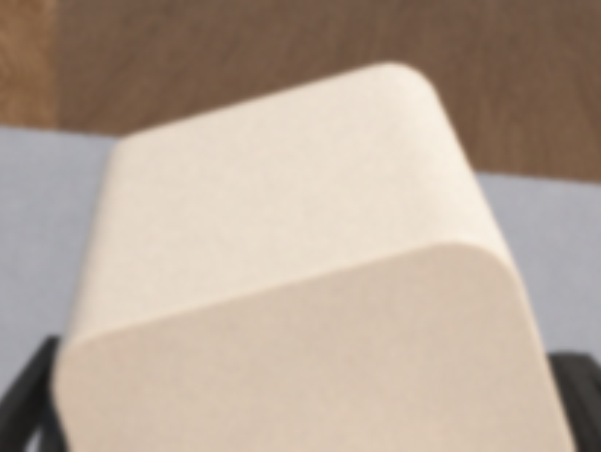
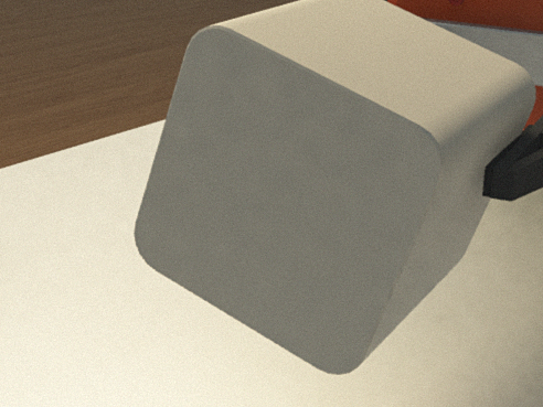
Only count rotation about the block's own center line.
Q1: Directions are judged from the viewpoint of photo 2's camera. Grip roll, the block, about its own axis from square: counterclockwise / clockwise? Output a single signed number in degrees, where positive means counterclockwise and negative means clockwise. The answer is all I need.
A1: -18.0
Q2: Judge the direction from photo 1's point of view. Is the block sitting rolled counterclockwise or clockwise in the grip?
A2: counterclockwise
